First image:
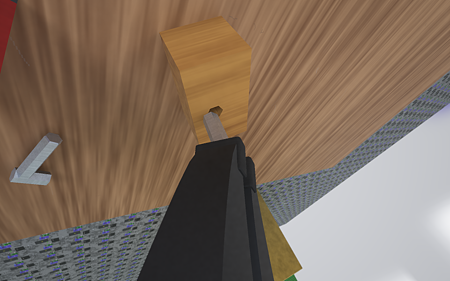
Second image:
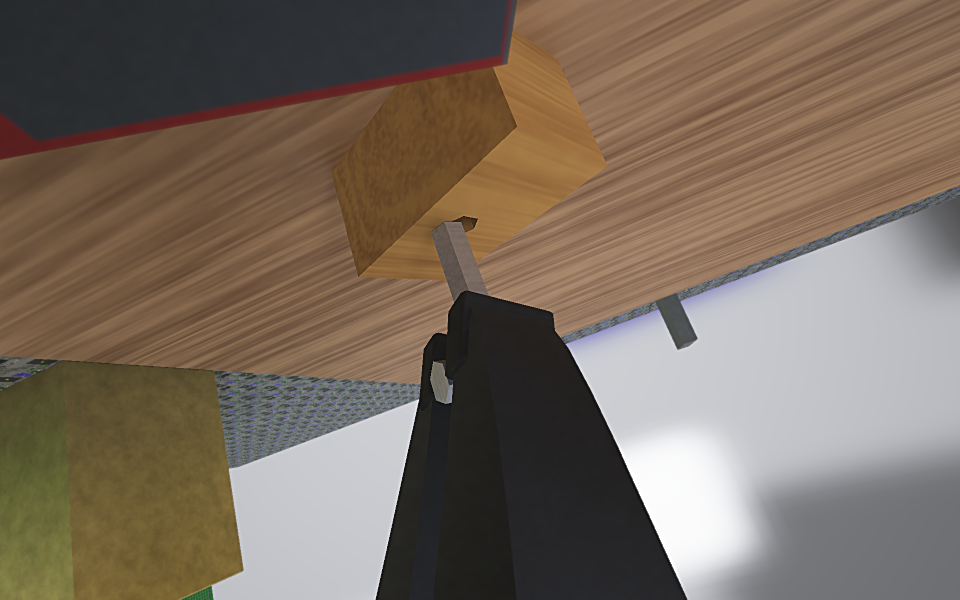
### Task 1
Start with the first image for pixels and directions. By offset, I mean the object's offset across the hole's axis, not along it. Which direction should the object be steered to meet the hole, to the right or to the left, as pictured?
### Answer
It should be steered to the right.

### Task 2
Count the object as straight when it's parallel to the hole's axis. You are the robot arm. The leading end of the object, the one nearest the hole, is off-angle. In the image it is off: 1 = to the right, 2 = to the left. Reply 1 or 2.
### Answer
1

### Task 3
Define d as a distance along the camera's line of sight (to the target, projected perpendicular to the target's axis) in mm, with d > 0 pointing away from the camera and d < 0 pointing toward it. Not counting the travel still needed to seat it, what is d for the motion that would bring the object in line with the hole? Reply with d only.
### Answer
-0.6

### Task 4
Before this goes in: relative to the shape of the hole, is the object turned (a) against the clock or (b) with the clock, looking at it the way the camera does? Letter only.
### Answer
a

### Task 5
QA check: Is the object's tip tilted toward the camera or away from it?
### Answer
The tip is tilted 8° away from the camera.

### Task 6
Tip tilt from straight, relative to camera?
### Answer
8° away from the camera.

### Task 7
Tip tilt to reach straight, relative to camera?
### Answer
8° toward the camera.
